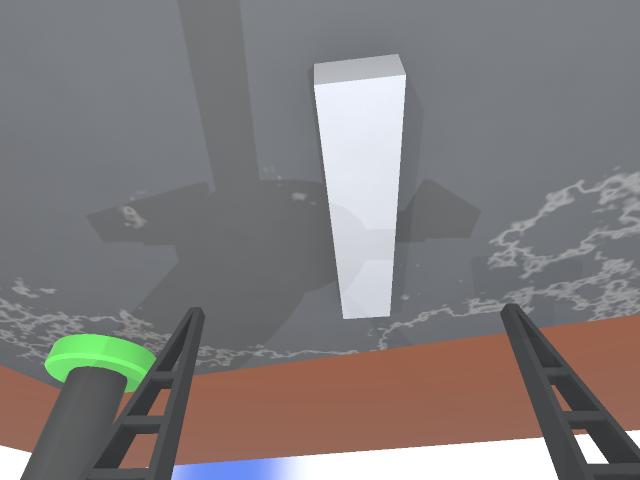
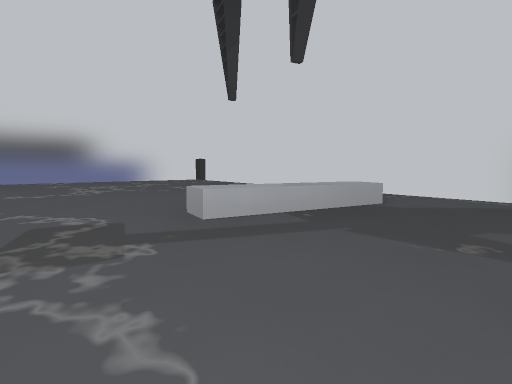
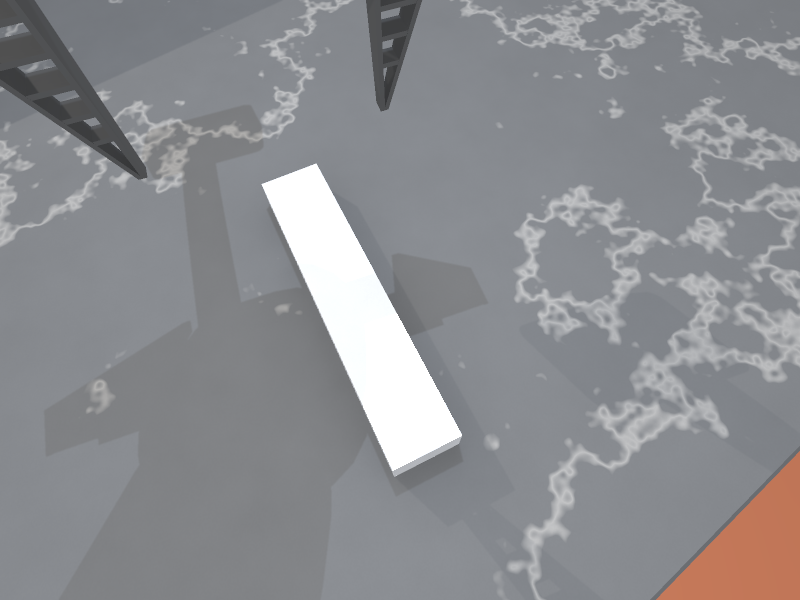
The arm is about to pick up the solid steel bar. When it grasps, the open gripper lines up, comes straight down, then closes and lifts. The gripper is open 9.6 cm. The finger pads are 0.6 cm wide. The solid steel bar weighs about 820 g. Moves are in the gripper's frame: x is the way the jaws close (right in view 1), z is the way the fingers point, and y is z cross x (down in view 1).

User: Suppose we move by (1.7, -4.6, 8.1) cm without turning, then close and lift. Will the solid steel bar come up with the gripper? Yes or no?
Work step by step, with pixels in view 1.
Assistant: Open fingertips: (263, 59) and (518, 56)
Their height above the table: 0.6 cm
Way in: clear.
The fingers overlap it by 1.2 cm from their tips.
They only catch its edge, so the first finger pushes it aside.
Answer: No
